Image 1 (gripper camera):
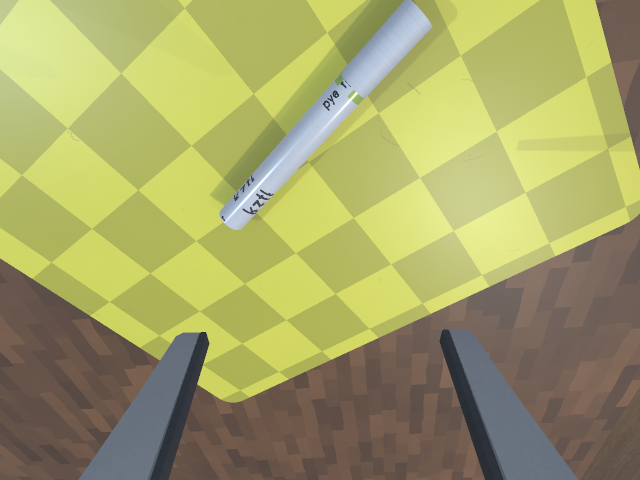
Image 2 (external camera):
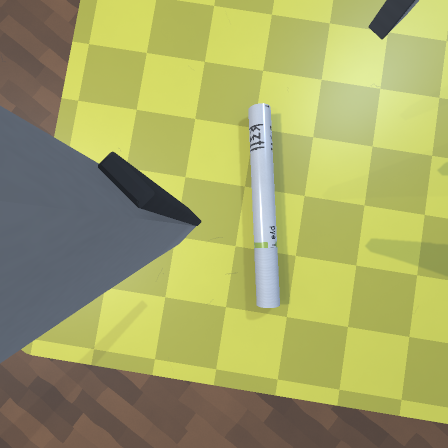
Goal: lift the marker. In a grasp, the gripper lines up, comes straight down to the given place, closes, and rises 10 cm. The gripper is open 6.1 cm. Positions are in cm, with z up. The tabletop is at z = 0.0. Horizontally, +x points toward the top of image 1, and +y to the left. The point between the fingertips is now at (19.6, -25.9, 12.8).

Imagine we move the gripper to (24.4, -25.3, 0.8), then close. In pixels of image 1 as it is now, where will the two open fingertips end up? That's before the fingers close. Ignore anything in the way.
(242, 57) and (377, 55)

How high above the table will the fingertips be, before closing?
0.8 cm

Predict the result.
A finger hits the marker on the way in.
